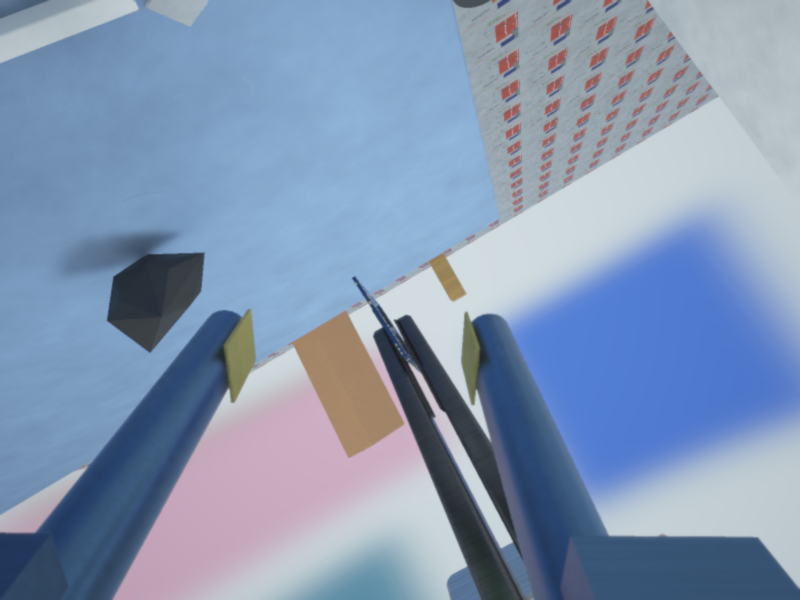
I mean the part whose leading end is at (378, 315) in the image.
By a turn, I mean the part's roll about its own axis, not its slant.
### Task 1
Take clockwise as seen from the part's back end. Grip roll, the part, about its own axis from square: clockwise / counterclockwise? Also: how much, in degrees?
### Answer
clockwise, 6°
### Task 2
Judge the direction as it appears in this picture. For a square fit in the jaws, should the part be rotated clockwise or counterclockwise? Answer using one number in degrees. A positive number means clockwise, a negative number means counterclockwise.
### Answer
6
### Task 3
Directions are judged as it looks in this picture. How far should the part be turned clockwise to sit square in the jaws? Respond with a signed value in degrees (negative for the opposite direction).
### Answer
6
